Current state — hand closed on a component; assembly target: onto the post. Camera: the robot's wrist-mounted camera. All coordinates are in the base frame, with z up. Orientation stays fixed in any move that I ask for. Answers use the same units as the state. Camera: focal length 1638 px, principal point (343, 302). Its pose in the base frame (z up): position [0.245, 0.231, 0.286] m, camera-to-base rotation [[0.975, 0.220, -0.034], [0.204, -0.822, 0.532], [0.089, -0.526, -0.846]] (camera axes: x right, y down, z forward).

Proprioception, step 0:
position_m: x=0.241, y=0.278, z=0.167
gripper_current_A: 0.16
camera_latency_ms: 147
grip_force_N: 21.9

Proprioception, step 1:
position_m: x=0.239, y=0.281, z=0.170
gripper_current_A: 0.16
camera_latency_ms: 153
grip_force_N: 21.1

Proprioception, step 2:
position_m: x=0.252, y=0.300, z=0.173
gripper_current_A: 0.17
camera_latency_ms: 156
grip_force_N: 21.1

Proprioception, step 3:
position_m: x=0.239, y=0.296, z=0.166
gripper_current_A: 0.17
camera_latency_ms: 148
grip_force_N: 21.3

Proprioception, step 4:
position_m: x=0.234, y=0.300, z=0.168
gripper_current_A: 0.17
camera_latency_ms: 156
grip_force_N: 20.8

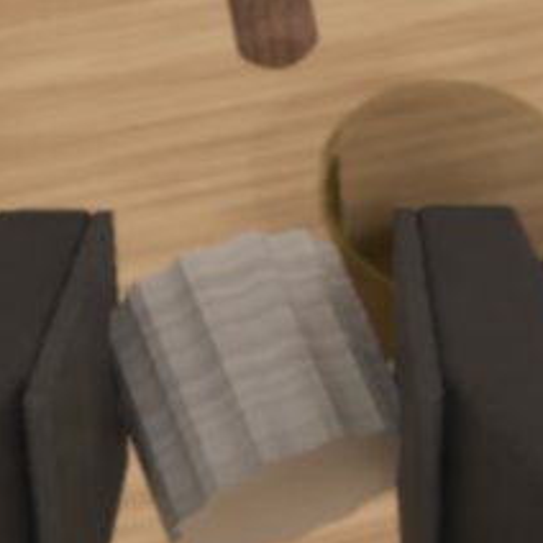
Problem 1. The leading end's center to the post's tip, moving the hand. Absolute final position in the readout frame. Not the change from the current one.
x=0.234, y=0.324, z=0.173
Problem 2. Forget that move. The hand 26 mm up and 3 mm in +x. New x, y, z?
x=0.237, y=0.300, z=0.194
